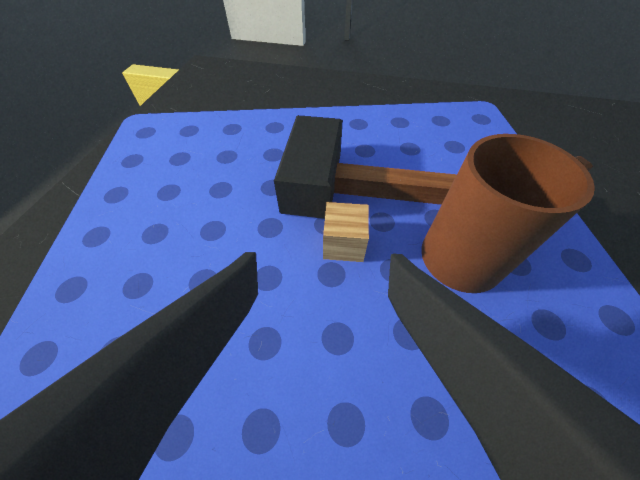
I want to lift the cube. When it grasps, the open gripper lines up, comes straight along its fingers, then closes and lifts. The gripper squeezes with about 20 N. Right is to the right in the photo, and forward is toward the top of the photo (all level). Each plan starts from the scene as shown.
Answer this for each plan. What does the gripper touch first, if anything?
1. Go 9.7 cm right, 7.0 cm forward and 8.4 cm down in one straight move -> The mug
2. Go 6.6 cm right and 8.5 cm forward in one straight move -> The mug
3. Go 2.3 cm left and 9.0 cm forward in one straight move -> Nothing
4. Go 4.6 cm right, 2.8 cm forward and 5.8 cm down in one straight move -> Nothing
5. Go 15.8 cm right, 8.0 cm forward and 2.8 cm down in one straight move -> The mug
